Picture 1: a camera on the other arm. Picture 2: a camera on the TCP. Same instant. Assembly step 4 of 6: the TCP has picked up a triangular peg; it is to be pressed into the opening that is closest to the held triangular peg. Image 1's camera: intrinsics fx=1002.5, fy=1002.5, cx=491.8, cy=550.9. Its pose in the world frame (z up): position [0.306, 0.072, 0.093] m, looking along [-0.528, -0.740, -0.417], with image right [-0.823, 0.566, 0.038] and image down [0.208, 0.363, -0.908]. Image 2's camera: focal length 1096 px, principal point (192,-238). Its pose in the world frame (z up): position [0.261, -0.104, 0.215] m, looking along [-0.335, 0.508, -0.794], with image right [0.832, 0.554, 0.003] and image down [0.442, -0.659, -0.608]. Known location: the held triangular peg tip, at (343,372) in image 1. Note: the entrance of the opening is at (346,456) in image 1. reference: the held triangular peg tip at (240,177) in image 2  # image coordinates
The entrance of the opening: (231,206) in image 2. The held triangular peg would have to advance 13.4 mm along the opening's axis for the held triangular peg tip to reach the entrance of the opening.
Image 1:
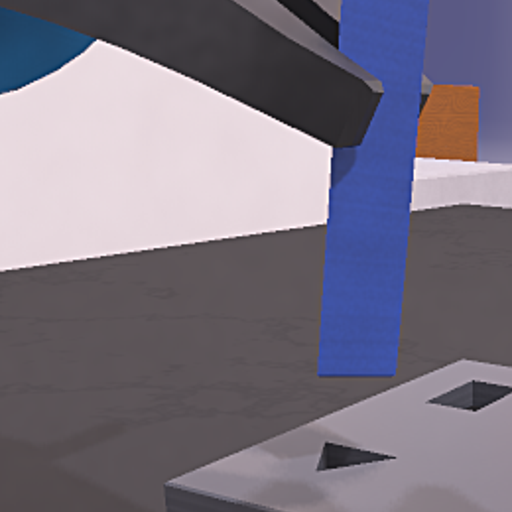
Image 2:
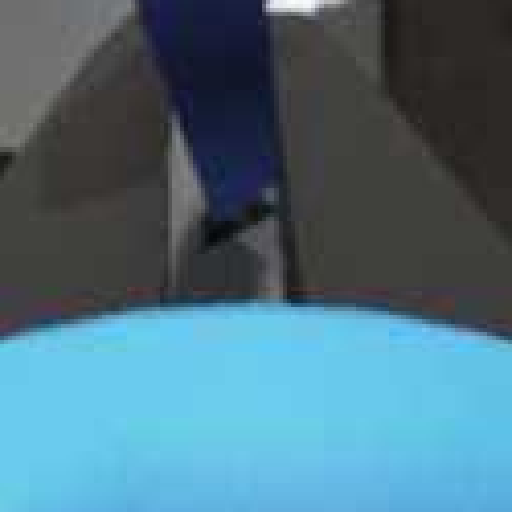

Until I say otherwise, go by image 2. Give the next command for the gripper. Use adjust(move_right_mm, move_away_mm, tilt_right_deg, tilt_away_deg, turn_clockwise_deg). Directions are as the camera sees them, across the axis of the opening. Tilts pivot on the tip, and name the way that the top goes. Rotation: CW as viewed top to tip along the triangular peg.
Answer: adjust(-0.8, -0.5, 8, -1, 5)
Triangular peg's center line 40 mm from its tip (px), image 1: (365,77)
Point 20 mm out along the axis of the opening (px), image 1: (343,326)
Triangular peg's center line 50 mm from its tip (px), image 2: (197,19)
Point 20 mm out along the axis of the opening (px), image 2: (235,165)
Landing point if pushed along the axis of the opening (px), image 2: (237,204)
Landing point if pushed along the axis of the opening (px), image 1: (345,458)
